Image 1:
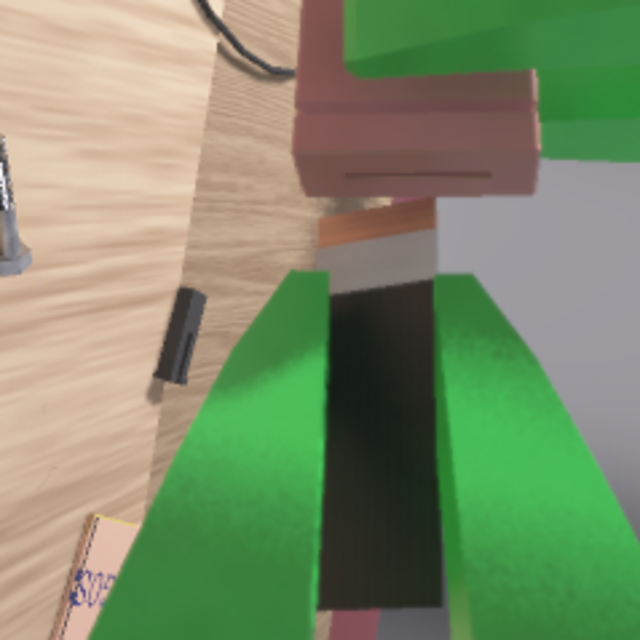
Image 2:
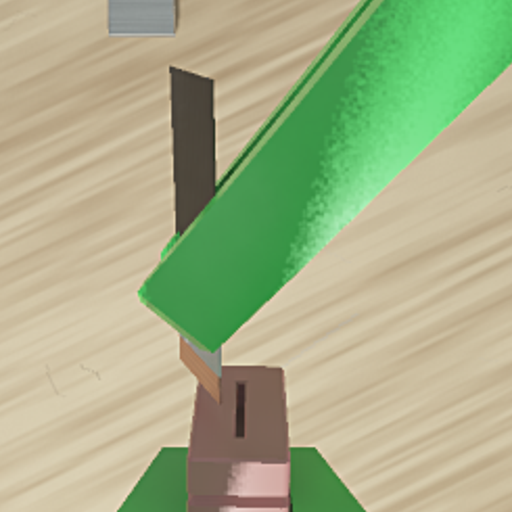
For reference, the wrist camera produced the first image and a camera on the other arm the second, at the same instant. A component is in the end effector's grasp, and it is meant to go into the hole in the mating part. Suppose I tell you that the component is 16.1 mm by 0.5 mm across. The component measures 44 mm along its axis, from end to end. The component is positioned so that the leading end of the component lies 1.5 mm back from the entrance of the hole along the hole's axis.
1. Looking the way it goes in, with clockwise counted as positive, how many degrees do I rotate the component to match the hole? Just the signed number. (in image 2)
+24
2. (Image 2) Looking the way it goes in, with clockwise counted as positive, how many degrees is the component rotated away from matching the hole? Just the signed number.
-24
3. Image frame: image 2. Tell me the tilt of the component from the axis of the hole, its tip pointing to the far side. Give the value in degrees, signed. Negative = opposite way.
0
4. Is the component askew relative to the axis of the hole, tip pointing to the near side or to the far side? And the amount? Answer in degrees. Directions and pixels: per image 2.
0°
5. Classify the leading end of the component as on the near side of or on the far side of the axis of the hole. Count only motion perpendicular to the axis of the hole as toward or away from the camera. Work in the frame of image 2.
Far side
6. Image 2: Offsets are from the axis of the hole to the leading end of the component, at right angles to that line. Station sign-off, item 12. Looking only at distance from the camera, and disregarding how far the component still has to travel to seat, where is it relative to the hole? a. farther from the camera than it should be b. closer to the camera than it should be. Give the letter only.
a
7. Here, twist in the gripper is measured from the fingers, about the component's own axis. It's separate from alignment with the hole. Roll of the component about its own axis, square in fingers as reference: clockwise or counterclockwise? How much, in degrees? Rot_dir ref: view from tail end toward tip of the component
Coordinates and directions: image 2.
Counterclockwise, 29°
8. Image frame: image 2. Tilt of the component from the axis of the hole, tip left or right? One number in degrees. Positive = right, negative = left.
1
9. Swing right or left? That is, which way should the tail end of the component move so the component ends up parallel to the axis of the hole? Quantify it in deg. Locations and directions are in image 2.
Right, 1°
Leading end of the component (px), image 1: (376, 208)
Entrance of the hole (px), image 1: (416, 176)
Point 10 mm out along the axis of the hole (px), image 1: (416, 256)
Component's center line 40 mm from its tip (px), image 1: (372, 568)
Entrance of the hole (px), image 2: (240, 407)
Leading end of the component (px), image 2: (200, 380)
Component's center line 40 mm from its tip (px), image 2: (191, 101)
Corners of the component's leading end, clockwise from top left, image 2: (180, 359), (183, 359), (221, 403), (218, 403)
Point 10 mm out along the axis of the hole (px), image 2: (240, 340)
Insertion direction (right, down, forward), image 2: [0.00, 0.96, 0.27]
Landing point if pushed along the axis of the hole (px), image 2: (200, 390)
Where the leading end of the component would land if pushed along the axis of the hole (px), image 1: (376, 196)
